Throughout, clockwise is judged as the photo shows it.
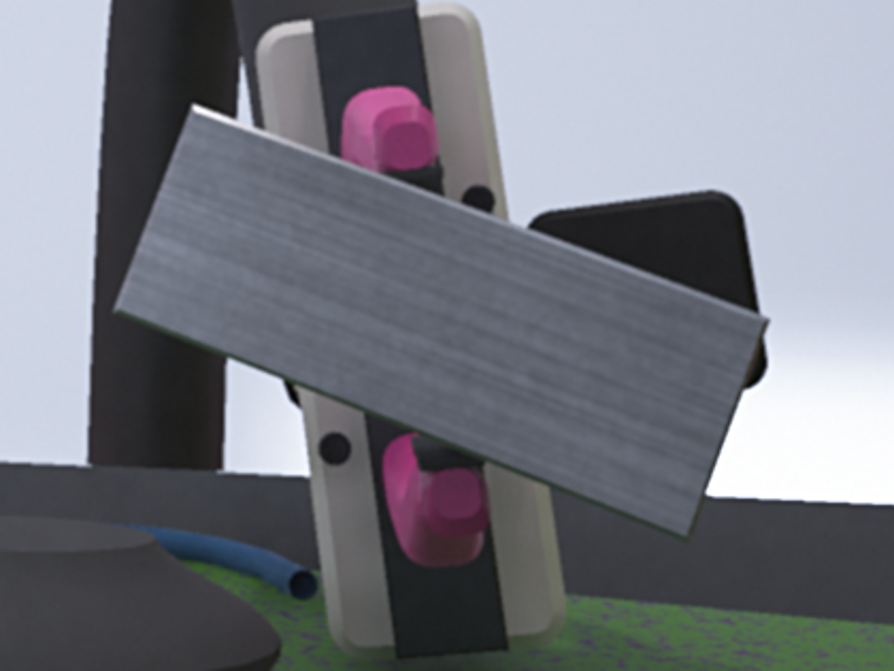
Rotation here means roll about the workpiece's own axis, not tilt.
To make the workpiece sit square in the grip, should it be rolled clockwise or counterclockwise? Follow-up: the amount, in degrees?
Counterclockwise, 28°
